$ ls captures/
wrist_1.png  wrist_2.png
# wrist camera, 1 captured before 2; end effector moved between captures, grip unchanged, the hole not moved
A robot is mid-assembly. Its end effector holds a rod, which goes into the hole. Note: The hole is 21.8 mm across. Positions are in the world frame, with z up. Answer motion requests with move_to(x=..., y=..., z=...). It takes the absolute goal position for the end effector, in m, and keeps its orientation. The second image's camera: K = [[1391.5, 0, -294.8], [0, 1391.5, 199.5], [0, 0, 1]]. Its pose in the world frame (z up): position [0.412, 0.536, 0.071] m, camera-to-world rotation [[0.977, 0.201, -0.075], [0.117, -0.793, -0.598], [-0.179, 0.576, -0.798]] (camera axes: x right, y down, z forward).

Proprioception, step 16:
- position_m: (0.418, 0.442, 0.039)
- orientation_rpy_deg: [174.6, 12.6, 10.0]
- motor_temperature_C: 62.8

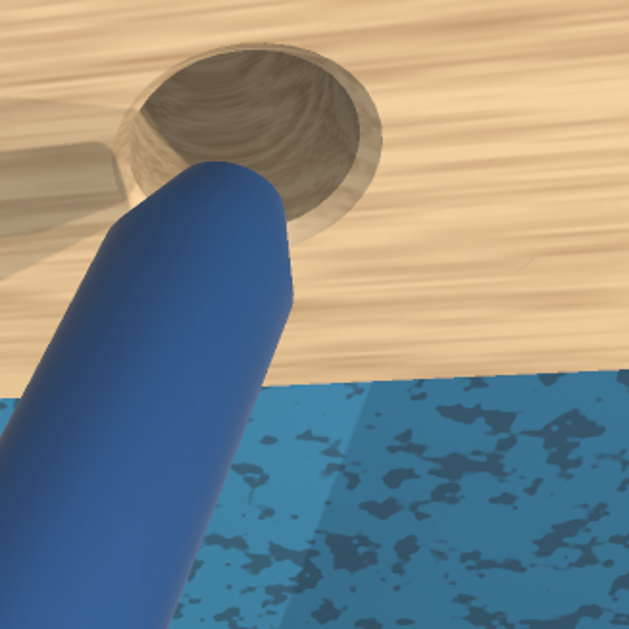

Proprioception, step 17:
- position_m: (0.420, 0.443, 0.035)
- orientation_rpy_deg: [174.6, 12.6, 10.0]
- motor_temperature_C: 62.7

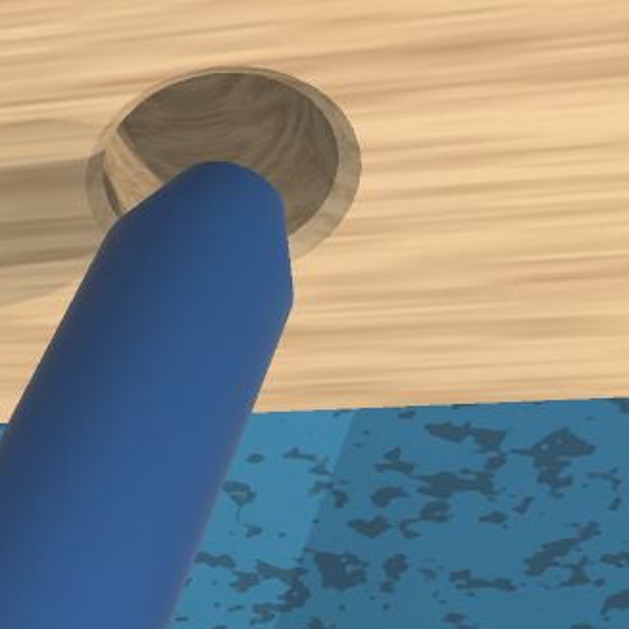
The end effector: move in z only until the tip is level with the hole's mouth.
move_to(x=0.420, y=0.443, z=0.030)
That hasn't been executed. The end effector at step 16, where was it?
(0.418, 0.442, 0.039)
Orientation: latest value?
[174.6, 12.6, 10.0]
